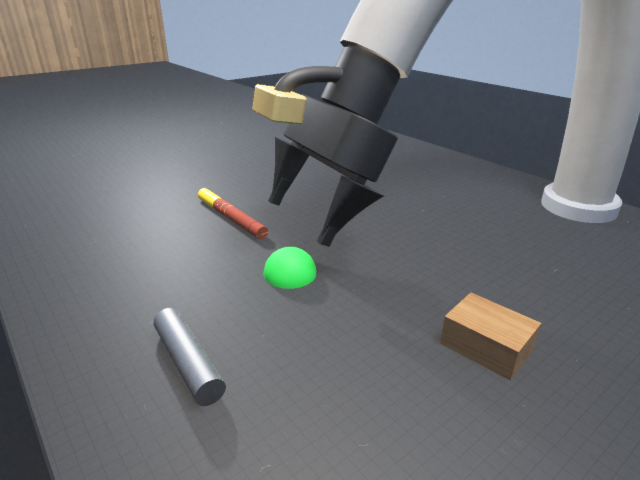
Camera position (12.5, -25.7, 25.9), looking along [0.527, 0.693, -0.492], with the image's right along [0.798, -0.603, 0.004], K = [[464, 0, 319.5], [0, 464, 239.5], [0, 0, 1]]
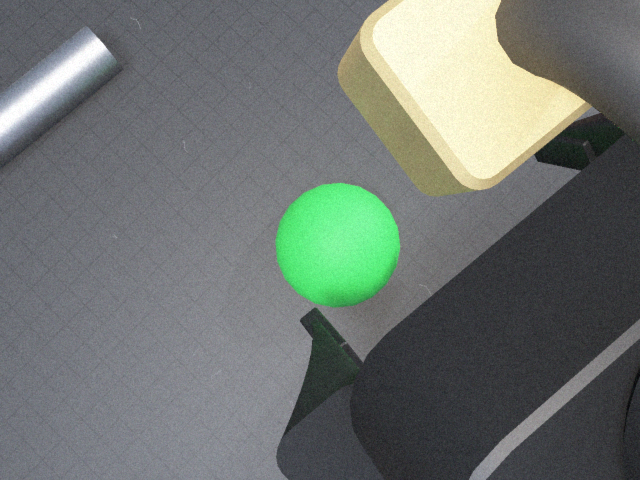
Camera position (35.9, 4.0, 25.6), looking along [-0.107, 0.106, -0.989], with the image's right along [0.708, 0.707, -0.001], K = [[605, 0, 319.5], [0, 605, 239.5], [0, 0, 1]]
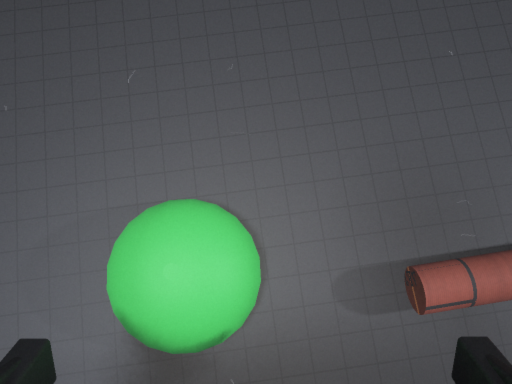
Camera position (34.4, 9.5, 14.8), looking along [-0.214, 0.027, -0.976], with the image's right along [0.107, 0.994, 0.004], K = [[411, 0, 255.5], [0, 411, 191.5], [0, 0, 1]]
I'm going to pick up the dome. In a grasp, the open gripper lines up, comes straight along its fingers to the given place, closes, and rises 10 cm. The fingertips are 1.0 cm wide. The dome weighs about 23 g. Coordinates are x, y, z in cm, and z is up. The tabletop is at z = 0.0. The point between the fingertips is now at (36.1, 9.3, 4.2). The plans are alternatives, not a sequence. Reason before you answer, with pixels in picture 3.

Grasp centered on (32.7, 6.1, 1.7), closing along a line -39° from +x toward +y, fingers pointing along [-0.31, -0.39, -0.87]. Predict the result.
Open fingertips: (43, 379) and (225, 120)
Their height above the table: 1.7 cm
Way in: clear.
The fingers overlap it by 1.3 cm from their tips.
They meet a corner or a slope.
That's too steep for friction to hold.
Answer: It slips out of the fingers as they lift.

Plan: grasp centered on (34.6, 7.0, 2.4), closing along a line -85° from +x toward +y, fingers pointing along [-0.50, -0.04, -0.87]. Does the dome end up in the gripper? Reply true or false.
Open fingertips: (3, 334) and (331, 267)
Their height above the table: 2.4 cm
Way in: clear.
The fingers overlap it by 0.2 cm from their tips.
They meet a corner or a slope.
That's too steep for friction to hold.
Answer: false
